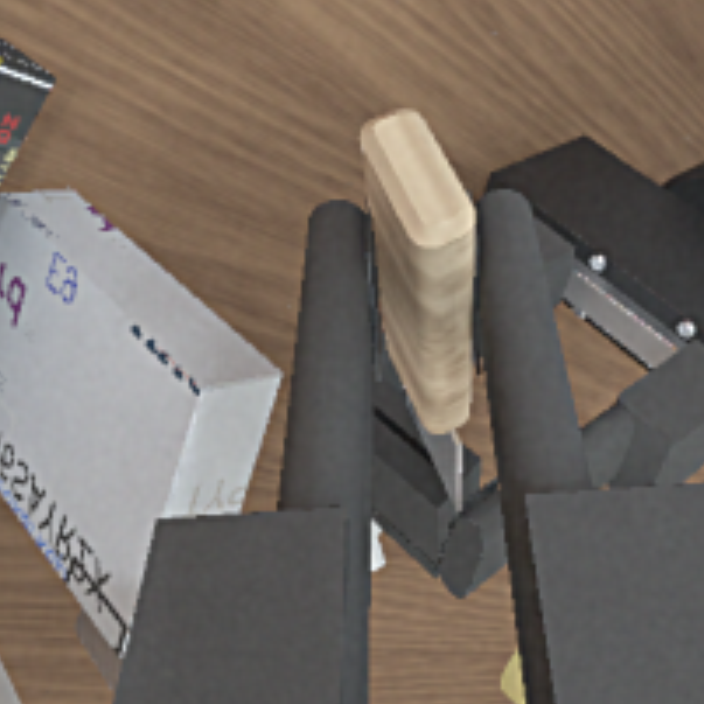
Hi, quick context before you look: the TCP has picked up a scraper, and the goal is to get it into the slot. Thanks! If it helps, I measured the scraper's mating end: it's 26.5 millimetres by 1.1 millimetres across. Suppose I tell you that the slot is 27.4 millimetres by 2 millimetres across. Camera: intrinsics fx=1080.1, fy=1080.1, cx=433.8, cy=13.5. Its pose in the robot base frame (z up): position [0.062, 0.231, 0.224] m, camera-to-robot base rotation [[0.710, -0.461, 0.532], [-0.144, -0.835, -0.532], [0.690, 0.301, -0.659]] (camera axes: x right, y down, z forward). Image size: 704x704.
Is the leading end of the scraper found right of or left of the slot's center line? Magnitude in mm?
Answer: Right, 8.8 mm

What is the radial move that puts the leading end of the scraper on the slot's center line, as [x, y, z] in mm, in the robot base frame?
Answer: [-0.7, 2.6, -11.9]

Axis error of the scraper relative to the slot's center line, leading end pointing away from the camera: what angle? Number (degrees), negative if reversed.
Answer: +10
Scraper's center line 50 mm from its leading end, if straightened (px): (433, 331)

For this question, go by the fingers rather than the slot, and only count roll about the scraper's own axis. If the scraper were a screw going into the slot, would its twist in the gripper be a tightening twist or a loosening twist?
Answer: It would be a loosening twist of 22 degrees.

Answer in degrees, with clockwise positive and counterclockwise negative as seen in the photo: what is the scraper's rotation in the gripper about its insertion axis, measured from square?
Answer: -22°
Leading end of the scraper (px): (432, 456)

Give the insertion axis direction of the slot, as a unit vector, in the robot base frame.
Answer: [0.00, -0.98, -0.21]

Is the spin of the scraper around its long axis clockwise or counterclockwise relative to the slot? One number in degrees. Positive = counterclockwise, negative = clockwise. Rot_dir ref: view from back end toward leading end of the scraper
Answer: -23

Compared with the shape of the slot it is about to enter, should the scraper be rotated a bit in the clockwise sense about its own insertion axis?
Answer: No
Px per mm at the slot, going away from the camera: 4.1

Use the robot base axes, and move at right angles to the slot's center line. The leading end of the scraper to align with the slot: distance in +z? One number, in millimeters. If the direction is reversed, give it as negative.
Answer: -11.9
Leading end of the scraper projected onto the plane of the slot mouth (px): (432, 460)

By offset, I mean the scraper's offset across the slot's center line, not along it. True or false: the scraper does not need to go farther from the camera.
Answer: False

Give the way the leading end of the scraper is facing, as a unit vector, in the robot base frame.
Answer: [0.14, -0.94, -0.31]

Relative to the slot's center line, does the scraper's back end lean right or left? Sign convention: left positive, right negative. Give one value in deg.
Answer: +2
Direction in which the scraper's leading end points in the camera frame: [0.02, 0.63, 0.78]
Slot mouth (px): (393, 426)
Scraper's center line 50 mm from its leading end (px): (427, 374)
